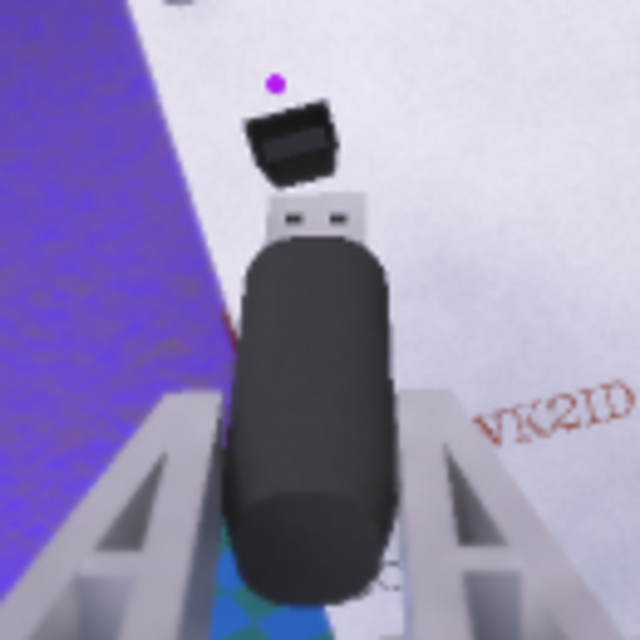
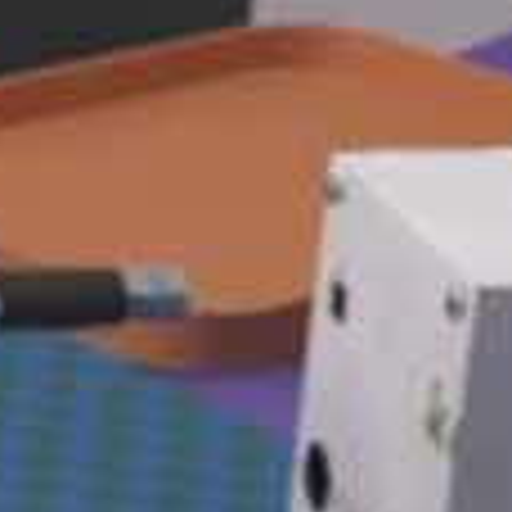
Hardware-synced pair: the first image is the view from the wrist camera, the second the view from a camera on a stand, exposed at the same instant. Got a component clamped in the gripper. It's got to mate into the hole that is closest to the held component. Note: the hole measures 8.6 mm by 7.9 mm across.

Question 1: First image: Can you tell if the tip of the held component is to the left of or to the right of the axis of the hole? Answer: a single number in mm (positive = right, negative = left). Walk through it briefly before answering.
Tip at (318, 232), hole at (295, 146)
Gap along the axis ≈ 31.1 mm
Pushed straight in, it lands at (314, 112)
Its miss has a component of 20.0 px right
Scale that way ≈ 10.18 px/mm
Offset = 20.0 / 10.18 = 2.0 mm
Final answer: 2.0
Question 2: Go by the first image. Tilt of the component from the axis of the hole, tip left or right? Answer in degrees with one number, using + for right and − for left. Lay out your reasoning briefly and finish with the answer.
Tip at (318, 232)
30 mm back along its center line: (312, 403)
If it were straight, that would be at (322, 395)
The difference has a component of 10.6 px left
At about 14.33 px/mm, that's 10.6 / 14.33 = 0.7 mm
Its tail end leans asin(0.7 / 30) = 1° that way, so its tip points right
Final answer: 1
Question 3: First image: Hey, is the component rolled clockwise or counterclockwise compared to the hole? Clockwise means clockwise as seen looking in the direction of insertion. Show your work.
Across its tip, its midline runs from (270, 233) to (365, 231)
Matched to the hole, that would run from (272, 244) to (364, 220)
So it's rolled about 15° clockwise
Final answer: Clockwise
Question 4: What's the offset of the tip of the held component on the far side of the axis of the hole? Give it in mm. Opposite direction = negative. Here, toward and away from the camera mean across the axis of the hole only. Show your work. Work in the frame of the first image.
The first image: tip at (318, 232), hole at (295, 146)
The second image: tip at (183, 296), hole at (338, 301)
Let g be the gap along the axis, d the offset away from the first image's camera, and s the offset to the right in the first image
s ≈ 2.0 mm
In the first image it looks 7.2 mm out along the axis: 0.34 g + 0.94 d - 0.01 s = 7.2
In the second image it looks 27.7 mm out along the axis: 0.93 g + 0.21 d - 0.29 s = 27.7
Solving: g = 31.2 mm, d = -3.6 mm
Final answer: -3.6
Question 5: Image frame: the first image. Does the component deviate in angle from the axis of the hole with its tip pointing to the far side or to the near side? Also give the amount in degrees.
1 deg to the near side
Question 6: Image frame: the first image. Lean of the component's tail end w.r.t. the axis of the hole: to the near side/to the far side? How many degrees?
1 deg to the far side
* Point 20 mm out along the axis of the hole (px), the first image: (295, 222)
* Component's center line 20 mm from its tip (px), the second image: (77, 298)
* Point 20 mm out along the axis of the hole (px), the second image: (235, 303)
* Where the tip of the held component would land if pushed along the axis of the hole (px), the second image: (345, 292)
